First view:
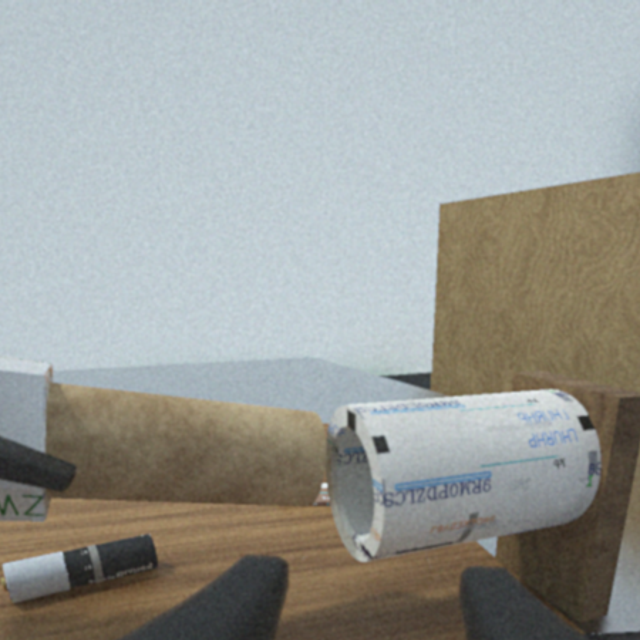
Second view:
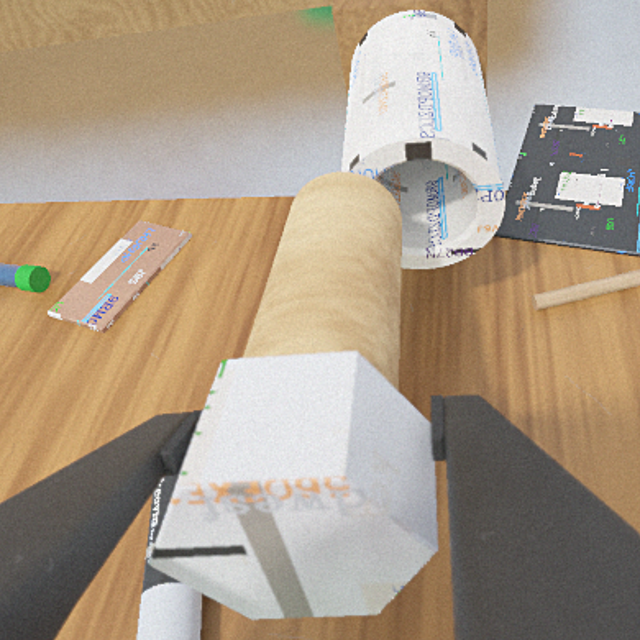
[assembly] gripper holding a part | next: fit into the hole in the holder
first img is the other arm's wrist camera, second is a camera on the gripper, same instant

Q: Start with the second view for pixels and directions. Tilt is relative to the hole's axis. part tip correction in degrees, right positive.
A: -2
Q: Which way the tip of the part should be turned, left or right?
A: It should be turned to the left.
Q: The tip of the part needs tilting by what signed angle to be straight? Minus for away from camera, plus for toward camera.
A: +10°
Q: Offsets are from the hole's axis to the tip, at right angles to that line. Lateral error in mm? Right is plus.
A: -21.0 mm
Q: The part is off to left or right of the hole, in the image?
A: Left
